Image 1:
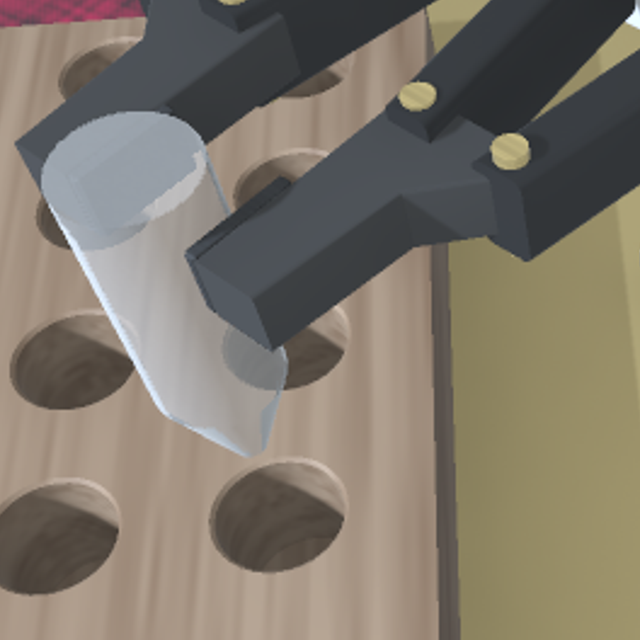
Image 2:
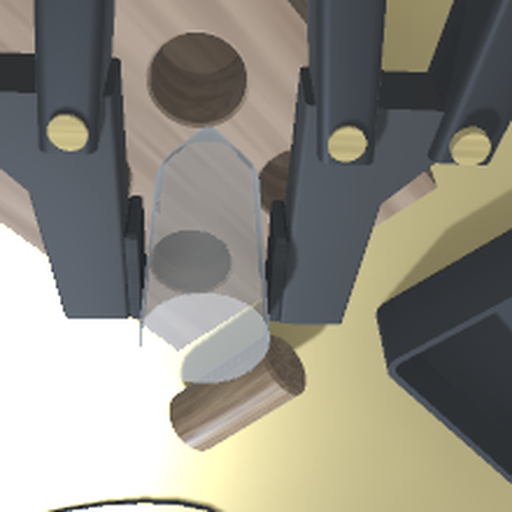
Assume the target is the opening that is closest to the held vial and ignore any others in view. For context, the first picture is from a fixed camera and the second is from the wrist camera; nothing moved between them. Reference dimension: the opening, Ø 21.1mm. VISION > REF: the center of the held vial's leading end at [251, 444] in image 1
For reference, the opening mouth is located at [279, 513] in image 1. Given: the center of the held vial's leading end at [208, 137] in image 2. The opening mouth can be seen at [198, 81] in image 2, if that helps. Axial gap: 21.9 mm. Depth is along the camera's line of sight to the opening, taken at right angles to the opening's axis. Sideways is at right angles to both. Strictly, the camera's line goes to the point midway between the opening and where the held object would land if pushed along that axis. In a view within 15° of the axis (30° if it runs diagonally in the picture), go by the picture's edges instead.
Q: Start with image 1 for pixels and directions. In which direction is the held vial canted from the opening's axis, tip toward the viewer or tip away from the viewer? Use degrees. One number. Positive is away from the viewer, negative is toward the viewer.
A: 0
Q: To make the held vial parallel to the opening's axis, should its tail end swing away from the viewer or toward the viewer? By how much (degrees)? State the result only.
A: 0°
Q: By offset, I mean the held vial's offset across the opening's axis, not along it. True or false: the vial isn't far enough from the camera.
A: True
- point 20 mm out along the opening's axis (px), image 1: [245, 441]
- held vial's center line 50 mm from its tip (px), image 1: [139, 199]
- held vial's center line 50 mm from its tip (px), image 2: [205, 316]
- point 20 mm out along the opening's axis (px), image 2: [196, 130]
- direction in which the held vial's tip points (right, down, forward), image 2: [-0.04, -0.71, 0.70]
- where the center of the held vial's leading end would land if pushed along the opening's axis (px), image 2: [209, 83]
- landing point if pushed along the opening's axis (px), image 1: [288, 522]
